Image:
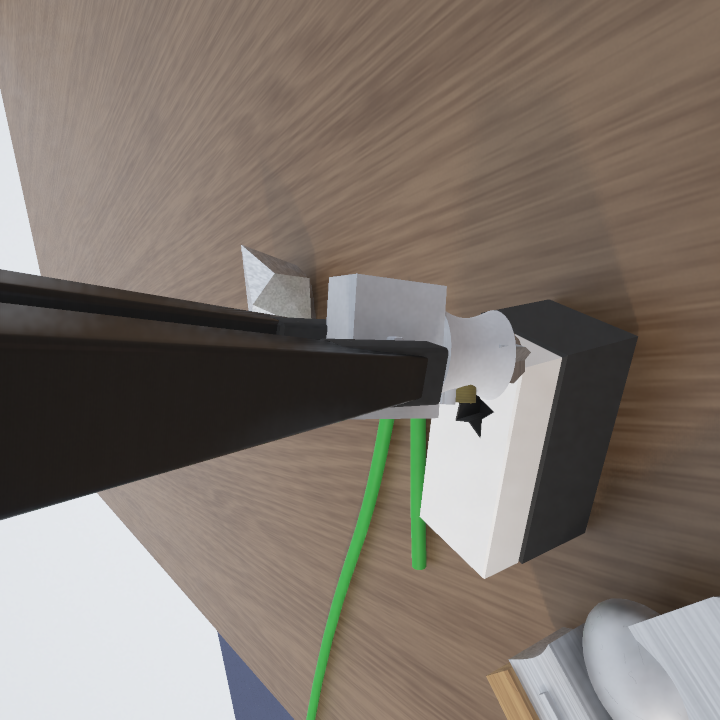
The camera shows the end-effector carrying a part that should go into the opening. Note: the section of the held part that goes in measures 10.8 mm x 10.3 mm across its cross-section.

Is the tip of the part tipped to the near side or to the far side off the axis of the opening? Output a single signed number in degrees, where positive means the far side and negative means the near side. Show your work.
Tip at (518, 356)
10 mm back along its center line: (477, 354)
If it were straight, that would be at (476, 367)
The difference has a component of 3.4 px to the near side
At about 3.81 px/mm, that's 3.4 / 3.81 = 0.9 mm
Its rear end leans asin(0.9 / 10) = 5° that way, so its tip points to the far side
So: 5

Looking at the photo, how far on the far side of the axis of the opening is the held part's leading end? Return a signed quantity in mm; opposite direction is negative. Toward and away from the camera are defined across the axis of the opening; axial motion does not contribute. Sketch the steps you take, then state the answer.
Tip at (518, 356), opening at (471, 406)
Gap along the axis ≈ 5.3 mm
Pushed straight in, it lands at (538, 351)
Its miss has a component of 80.1 px to the near side
Scale that way ≈ 3.39 px/mm
Offset = 80.1 / 3.39 = 23.6 mm
So: -23.6

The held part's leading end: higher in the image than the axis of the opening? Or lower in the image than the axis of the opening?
higher

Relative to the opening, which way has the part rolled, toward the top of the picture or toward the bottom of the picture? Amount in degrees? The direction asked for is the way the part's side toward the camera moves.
20° up

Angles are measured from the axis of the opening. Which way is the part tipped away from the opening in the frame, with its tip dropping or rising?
dropping

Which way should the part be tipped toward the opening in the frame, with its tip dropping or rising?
rising
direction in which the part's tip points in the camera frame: [0.84, 0.04, 0.54]
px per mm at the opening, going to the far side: 2.9
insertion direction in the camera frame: [0.85, -0.19, 0.50]
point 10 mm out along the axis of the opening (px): (434, 417)
